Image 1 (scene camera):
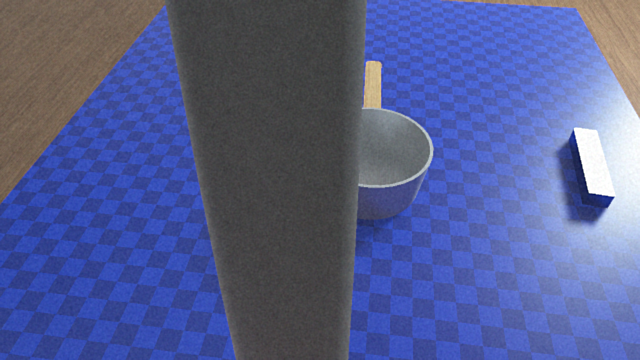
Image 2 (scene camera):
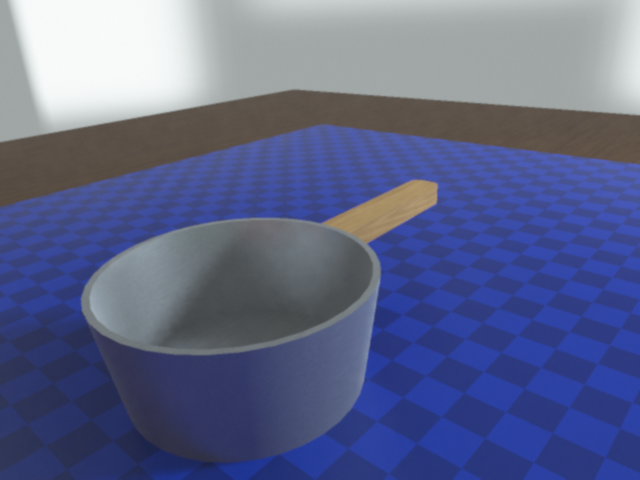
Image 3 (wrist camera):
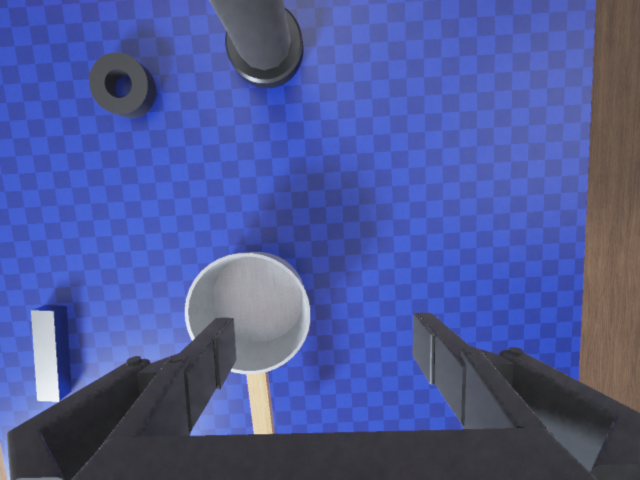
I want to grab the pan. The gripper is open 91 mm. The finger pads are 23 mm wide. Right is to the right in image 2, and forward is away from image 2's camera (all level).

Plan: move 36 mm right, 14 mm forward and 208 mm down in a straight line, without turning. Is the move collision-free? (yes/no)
yes
